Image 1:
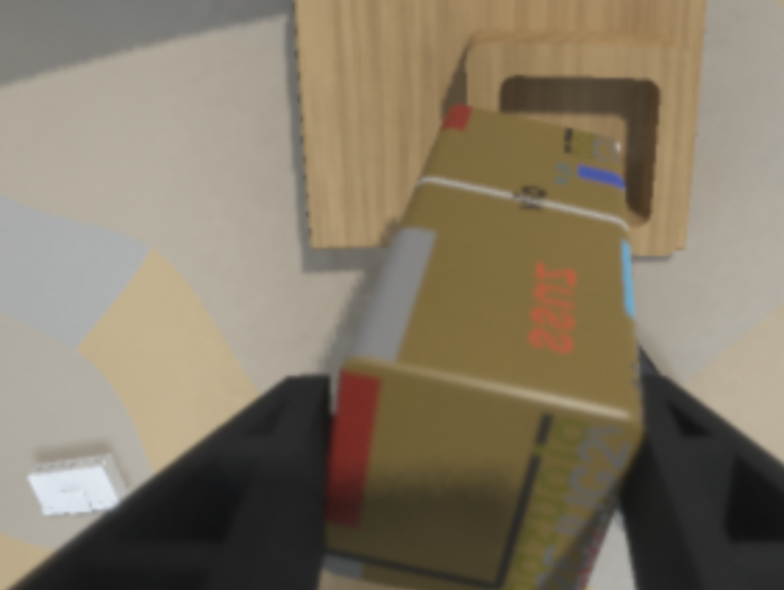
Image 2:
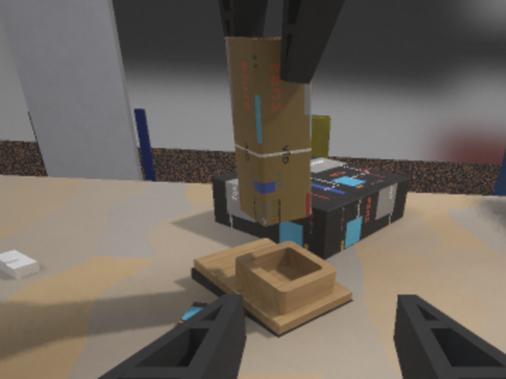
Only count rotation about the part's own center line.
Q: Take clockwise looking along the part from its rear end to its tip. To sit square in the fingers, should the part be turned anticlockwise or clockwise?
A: Anticlockwise
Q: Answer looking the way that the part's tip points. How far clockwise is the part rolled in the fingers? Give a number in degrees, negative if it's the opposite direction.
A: 11
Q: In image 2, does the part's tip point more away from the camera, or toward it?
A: Away
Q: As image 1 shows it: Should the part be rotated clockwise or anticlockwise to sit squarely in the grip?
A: Anticlockwise
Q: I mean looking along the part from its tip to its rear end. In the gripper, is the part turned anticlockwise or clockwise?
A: Anticlockwise
